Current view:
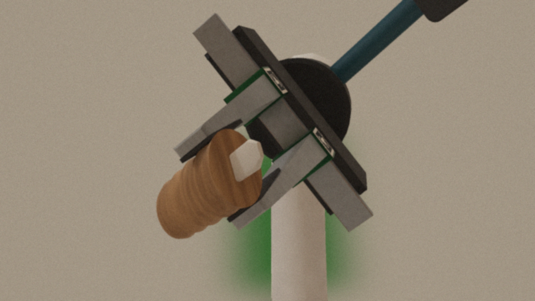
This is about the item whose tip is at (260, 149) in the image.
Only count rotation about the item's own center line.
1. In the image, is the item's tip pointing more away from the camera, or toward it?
toward
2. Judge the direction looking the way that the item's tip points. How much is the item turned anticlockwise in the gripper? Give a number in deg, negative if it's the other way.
25
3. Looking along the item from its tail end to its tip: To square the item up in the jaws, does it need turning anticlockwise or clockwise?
clockwise
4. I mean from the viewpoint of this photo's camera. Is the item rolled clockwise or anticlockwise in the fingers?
clockwise
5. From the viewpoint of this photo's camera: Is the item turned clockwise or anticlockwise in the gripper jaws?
clockwise
